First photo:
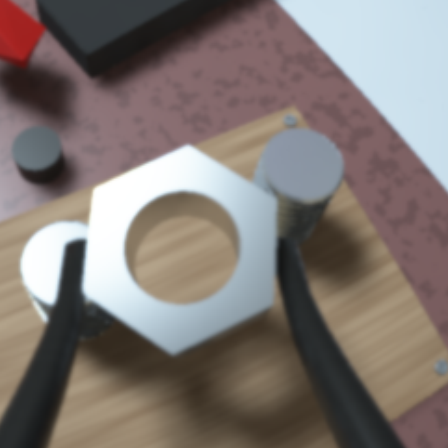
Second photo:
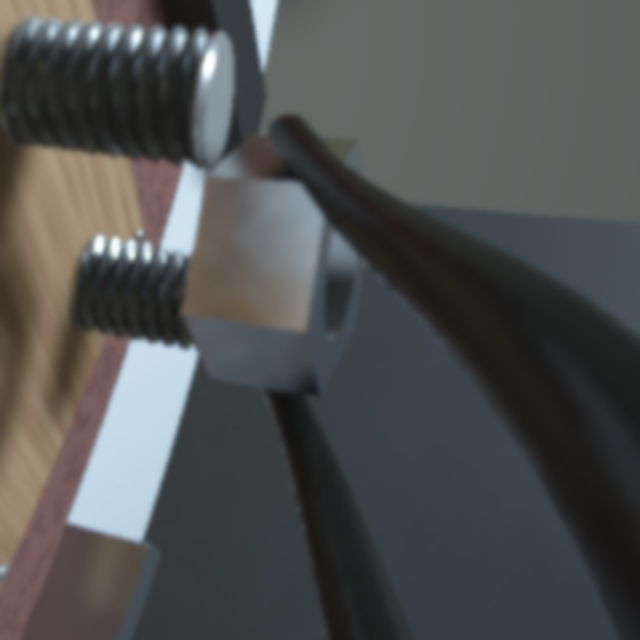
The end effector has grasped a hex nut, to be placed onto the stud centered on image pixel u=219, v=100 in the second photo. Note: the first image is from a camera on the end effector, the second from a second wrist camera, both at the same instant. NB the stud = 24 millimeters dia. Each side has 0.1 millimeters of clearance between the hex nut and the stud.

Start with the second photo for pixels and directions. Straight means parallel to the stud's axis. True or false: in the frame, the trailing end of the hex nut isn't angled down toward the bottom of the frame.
True
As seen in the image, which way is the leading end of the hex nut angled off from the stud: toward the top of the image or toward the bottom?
bottom
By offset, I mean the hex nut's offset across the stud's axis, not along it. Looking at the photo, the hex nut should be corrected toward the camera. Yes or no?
Yes
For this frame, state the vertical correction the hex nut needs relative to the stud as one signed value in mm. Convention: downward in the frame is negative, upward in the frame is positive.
+26.2 mm
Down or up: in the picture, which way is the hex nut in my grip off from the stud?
down
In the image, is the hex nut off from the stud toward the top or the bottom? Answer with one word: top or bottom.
bottom
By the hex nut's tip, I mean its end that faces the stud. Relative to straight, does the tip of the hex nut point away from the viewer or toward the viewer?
away
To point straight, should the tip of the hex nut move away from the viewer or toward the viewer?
toward
